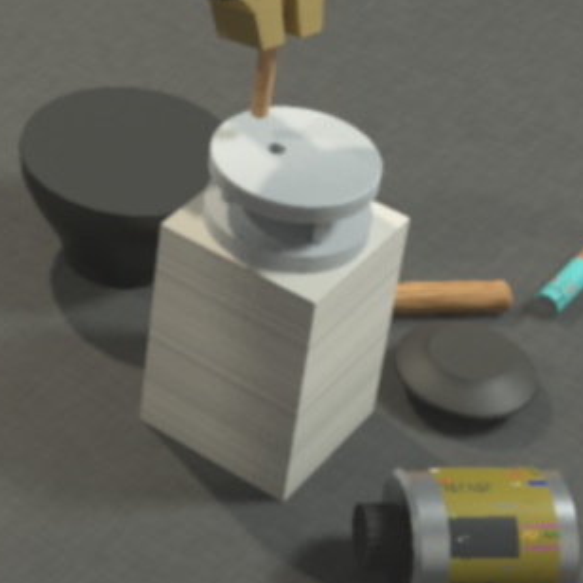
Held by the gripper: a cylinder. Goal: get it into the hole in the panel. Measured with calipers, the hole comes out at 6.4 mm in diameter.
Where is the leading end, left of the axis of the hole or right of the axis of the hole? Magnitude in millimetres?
7.2 mm left
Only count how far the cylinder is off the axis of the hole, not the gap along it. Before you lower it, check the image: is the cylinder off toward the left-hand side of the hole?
Yes
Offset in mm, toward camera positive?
-6.5 mm
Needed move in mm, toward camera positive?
6.5 mm
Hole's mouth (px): [276, 148]
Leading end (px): [259, 115]
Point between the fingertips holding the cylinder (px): [269, 33]
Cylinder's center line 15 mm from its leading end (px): [264, 78]
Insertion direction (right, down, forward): [-0.04, 0.86, 0.51]
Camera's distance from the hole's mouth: 66.8 cm
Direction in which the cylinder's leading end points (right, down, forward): [-0.04, 0.86, 0.51]
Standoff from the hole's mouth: 8.0 mm
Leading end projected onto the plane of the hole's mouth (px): [256, 134]
